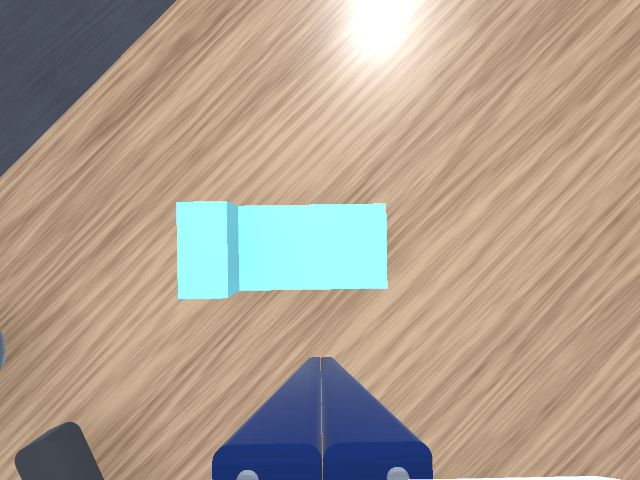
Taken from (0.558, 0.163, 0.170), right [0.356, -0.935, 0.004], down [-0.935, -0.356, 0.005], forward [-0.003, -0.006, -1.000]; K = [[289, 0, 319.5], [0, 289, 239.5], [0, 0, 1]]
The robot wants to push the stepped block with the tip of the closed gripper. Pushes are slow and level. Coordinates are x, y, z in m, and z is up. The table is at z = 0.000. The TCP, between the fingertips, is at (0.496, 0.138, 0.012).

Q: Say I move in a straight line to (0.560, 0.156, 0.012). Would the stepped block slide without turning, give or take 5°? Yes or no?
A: No

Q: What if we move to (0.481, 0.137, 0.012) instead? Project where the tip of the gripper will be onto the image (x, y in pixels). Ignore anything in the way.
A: (313, 388)

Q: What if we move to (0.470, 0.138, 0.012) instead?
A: (303, 405)

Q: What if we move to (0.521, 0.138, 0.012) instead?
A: (337, 318)

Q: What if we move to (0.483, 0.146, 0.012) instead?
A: (299, 377)
